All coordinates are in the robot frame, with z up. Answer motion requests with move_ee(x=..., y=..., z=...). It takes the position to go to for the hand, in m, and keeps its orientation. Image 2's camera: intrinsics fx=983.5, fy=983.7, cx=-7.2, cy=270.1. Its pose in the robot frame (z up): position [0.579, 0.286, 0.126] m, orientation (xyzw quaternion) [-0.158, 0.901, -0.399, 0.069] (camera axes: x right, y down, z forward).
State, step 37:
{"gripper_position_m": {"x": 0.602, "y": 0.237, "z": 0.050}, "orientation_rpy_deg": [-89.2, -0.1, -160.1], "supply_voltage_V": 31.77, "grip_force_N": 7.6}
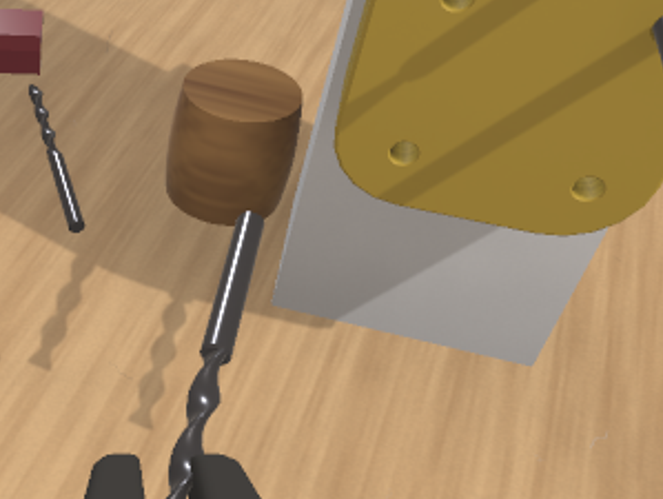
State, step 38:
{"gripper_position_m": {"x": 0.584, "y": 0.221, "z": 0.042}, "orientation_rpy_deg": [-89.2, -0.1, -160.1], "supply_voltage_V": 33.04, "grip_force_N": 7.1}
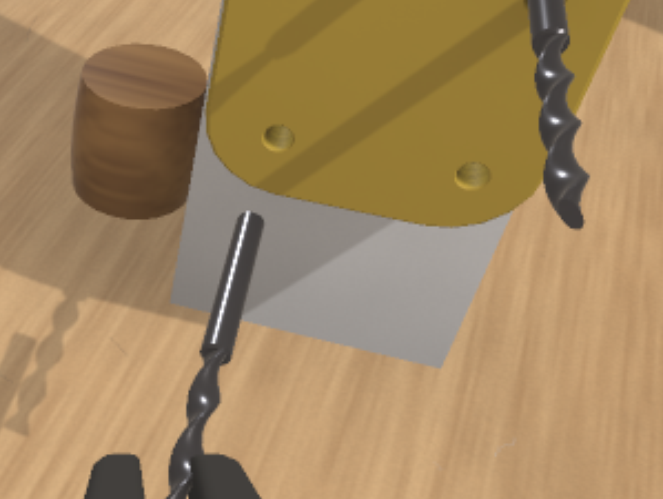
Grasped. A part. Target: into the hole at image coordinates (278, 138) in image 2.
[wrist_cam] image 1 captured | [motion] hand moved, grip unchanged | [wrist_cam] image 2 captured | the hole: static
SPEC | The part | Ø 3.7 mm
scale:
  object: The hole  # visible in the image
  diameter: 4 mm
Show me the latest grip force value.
7.1 N
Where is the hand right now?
{"x": 0.584, "y": 0.221, "z": 0.042}
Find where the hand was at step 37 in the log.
{"x": 0.602, "y": 0.237, "z": 0.050}
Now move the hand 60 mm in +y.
move_ee(x=0.584, y=0.281, z=0.042)
